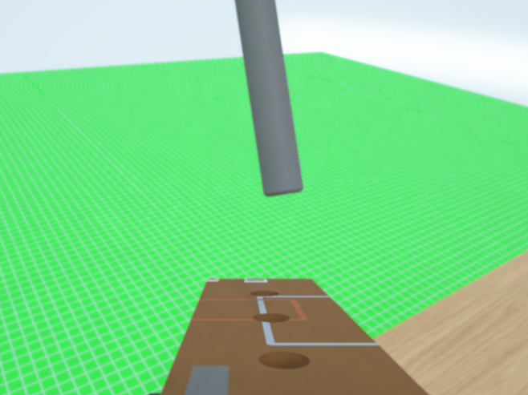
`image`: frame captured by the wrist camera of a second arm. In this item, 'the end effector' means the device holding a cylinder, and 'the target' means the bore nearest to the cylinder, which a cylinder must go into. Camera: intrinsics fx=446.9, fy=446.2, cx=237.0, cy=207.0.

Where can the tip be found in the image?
(283, 194)

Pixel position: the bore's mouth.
(284, 359)

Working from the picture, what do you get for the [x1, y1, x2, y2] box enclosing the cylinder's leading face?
[266, 191, 301, 197]

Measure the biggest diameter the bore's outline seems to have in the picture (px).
52

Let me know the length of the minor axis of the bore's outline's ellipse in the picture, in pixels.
18

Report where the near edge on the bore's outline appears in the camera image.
(284, 369)

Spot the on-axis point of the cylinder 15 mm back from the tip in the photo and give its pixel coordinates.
(267, 83)

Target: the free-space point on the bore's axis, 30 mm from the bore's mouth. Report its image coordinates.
(284, 144)

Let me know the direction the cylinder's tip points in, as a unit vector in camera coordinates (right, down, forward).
[0.15, 0.99, -0.01]

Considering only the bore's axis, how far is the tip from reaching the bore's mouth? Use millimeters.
22.9 mm

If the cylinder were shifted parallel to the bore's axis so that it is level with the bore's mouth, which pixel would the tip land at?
(283, 365)

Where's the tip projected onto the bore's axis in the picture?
(284, 194)

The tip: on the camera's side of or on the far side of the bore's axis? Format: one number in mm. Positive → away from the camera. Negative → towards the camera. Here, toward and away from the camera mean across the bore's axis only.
-2.3

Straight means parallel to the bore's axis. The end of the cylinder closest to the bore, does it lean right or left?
It leans right.

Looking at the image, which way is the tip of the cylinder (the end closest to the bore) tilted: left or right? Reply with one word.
right

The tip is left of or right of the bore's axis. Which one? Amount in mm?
0.0 mm

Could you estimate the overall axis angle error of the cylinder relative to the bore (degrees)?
9
